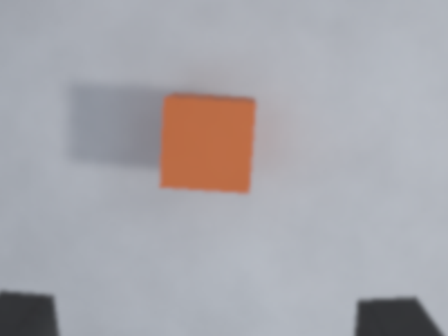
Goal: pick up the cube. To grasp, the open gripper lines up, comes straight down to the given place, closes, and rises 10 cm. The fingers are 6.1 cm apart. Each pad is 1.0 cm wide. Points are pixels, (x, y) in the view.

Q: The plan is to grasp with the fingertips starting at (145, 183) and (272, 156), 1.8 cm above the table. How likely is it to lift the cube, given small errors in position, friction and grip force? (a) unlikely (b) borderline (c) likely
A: c
